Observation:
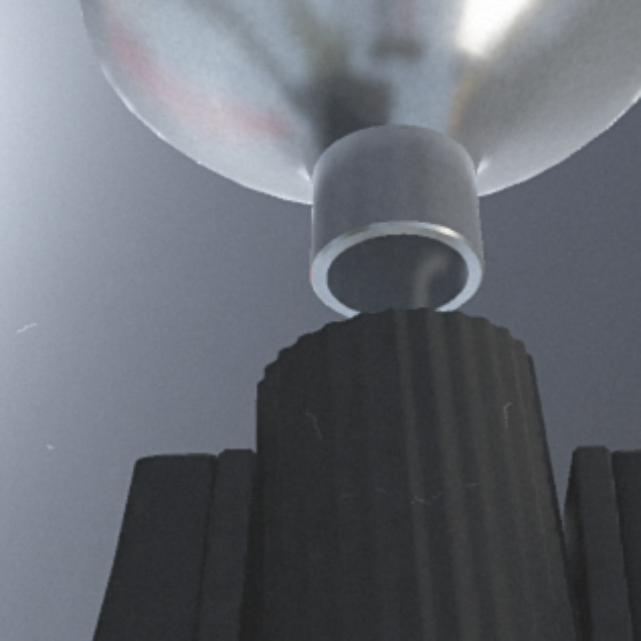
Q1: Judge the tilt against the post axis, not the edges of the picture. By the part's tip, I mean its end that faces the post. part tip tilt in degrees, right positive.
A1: -3

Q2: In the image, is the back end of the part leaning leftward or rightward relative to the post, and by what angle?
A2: Rightward, 3°

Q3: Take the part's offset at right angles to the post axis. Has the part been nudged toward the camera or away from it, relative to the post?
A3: Away from it
